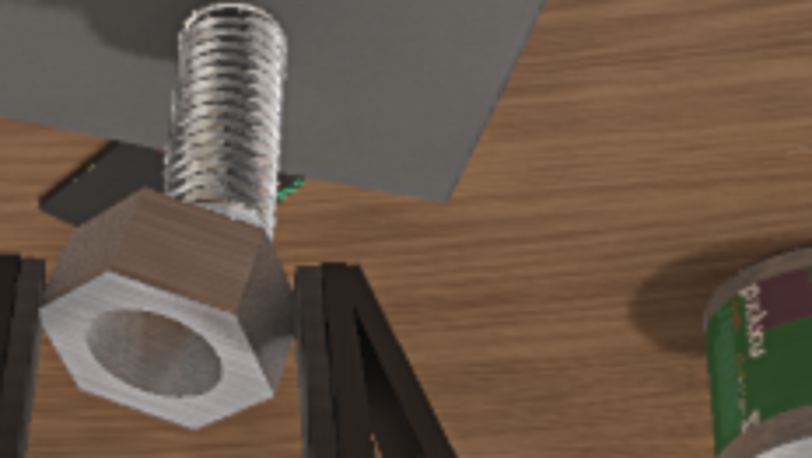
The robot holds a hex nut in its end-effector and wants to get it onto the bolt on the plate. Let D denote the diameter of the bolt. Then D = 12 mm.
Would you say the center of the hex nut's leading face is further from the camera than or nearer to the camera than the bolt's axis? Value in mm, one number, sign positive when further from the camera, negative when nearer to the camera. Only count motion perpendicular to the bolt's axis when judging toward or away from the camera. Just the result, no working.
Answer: -9.0
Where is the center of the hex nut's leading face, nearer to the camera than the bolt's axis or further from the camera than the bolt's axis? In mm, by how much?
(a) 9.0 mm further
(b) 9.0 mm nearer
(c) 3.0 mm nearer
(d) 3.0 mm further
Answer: b
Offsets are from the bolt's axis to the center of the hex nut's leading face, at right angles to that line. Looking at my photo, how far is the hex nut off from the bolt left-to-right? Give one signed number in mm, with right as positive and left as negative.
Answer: -2.3 mm
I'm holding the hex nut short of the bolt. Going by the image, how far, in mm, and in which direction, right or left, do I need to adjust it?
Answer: 2.3 mm, right
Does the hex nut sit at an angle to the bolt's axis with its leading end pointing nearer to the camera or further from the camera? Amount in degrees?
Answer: 1° further
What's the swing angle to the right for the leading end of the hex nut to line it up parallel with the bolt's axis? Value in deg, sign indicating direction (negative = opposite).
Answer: -12
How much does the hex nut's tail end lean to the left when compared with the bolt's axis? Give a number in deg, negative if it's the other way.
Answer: +12
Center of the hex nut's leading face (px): (187, 268)
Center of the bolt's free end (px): (214, 241)
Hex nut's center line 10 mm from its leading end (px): (154, 352)
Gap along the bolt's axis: 10.7 mm
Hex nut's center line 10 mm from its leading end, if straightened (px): (177, 358)
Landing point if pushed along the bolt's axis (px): (196, 181)
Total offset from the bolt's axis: 9.3 mm
